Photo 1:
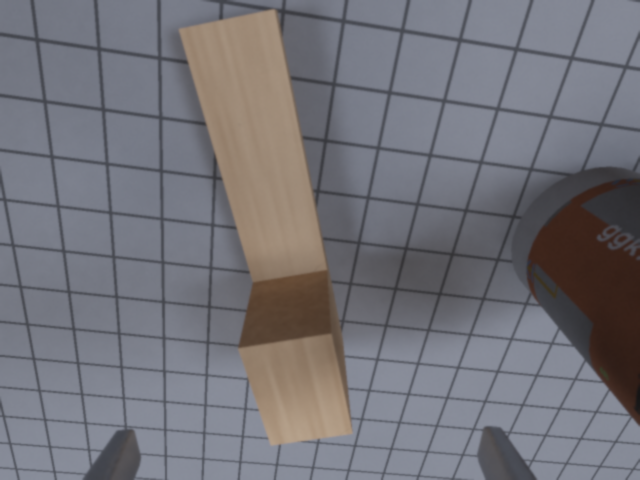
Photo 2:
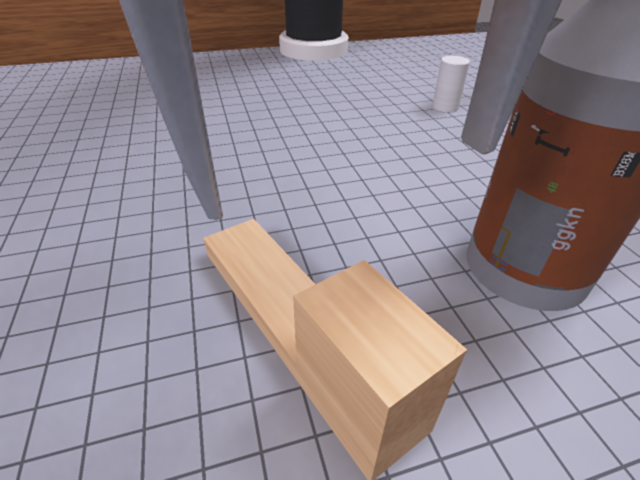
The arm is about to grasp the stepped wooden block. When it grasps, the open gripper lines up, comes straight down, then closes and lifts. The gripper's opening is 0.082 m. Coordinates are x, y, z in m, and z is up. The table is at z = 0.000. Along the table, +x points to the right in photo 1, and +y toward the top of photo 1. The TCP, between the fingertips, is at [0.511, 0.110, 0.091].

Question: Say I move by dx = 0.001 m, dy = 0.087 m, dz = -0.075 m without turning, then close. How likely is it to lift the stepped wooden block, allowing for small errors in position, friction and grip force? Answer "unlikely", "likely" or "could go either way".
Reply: unlikely

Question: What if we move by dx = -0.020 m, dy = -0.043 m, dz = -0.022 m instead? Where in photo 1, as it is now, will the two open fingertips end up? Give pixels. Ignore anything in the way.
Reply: [125, 479] and [375, 476]

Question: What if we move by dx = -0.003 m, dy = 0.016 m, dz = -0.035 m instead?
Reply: [159, 303] and [437, 302]

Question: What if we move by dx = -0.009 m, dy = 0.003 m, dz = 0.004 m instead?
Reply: [89, 451] and [451, 448]

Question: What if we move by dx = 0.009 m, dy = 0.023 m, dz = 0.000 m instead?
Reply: [159, 369] and [537, 367]

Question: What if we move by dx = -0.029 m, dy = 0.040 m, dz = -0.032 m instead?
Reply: [43, 235] and [355, 236]

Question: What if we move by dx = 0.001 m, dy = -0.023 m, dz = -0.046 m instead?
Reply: [198, 377] and [427, 375]
